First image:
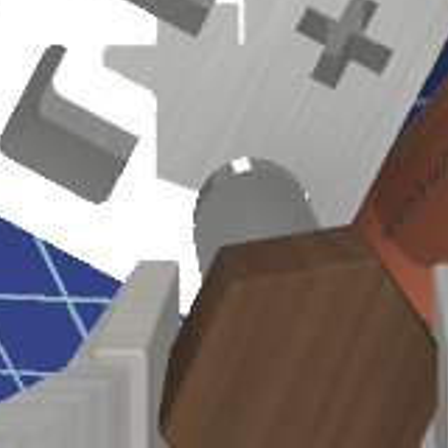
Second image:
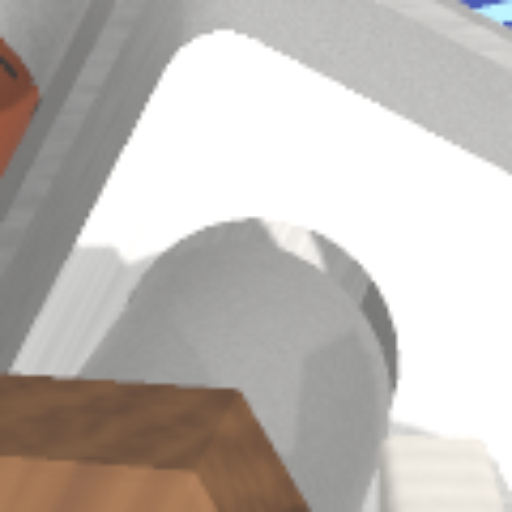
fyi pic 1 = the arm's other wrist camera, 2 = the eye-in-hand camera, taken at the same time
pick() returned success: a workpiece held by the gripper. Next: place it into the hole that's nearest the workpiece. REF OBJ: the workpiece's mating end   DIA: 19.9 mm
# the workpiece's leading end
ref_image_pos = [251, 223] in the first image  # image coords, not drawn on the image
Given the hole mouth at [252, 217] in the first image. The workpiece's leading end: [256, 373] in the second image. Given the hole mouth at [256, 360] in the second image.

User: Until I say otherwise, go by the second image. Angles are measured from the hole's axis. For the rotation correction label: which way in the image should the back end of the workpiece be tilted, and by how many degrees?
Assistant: Right, 15°

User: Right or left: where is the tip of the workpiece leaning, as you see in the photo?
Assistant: right

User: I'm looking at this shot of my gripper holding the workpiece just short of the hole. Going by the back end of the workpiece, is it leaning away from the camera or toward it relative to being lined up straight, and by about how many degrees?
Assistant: Toward the camera, 2°
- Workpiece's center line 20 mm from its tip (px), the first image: [271, 282]
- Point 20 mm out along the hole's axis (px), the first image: [237, 275]
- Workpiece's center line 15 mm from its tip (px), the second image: [203, 471]
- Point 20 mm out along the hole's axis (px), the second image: [266, 502]
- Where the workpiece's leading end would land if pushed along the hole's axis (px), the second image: [256, 359]
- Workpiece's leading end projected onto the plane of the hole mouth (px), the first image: [252, 217]

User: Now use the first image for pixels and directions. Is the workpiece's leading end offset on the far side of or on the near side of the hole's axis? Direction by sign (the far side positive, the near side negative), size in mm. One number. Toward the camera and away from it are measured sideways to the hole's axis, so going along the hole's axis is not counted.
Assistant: 0.0
